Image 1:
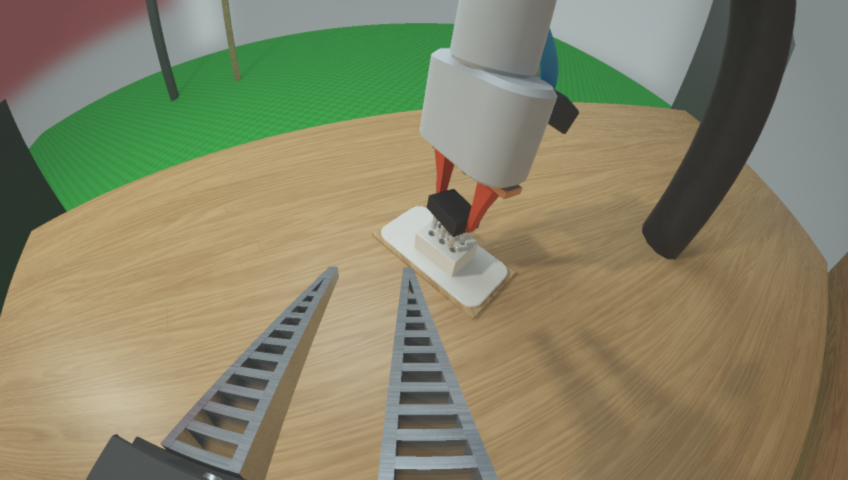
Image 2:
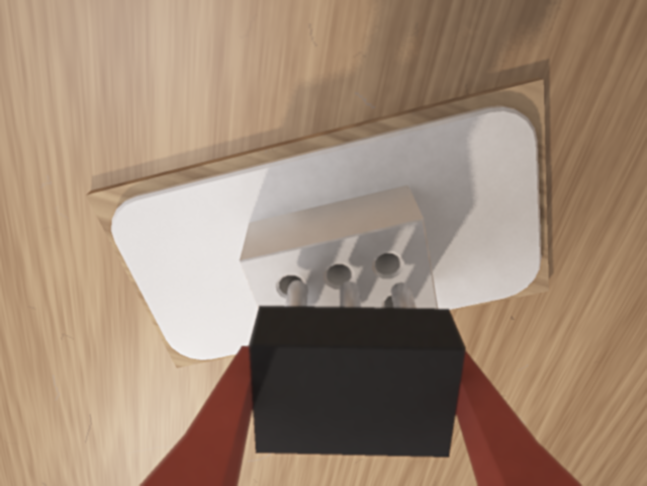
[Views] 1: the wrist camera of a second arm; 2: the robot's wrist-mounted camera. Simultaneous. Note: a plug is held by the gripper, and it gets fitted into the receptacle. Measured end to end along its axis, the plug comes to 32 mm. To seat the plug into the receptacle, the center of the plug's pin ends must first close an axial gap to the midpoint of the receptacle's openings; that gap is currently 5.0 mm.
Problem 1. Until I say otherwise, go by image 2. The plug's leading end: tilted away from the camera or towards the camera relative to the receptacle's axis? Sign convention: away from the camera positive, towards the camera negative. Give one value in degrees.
6

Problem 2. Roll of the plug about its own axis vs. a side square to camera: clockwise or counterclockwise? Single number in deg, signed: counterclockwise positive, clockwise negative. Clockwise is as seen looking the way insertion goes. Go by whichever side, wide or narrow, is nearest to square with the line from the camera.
-5

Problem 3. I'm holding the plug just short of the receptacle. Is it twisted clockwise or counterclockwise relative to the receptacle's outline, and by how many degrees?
Clockwise, 14 degrees.

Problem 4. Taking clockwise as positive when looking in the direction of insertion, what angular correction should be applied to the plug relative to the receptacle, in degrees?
-14°

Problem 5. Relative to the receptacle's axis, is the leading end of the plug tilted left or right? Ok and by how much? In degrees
1° right

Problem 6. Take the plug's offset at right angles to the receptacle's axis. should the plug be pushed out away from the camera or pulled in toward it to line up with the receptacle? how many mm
pulled in toward the camera, 1 mm

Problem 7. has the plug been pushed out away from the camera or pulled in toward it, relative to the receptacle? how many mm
pushed out away from the camera, 1 mm
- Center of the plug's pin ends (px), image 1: (447, 234)
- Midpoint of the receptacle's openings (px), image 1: (447, 237)
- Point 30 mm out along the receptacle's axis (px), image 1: (452, 212)
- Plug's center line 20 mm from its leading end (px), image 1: (452, 216)
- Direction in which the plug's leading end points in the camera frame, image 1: [-0.14, 0.70, 0.70]
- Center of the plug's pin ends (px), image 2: (348, 312)
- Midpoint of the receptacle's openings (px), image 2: (344, 296)
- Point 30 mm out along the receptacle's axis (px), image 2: (354, 385)
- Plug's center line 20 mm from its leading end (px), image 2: (351, 364)
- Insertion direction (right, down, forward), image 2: [-0.01, -0.49, 0.87]
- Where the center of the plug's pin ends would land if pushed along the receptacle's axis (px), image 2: (347, 300)
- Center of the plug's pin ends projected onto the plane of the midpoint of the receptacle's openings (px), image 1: (446, 238)
